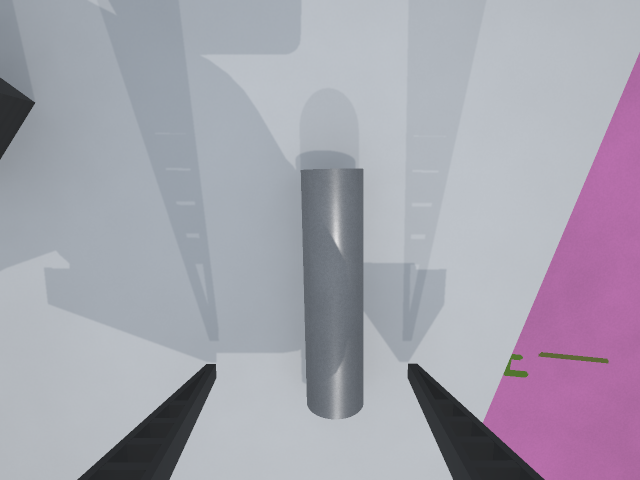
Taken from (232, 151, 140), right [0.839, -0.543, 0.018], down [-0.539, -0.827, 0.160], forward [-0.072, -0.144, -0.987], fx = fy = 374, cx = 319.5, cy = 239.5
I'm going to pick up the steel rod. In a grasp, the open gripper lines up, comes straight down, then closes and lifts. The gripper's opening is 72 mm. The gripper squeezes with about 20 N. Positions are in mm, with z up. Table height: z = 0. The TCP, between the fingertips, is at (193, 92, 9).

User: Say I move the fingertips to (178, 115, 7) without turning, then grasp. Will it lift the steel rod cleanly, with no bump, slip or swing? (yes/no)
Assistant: no

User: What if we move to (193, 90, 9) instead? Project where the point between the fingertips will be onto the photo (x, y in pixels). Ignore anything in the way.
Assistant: (315, 374)

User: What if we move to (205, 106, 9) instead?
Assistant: (318, 324)
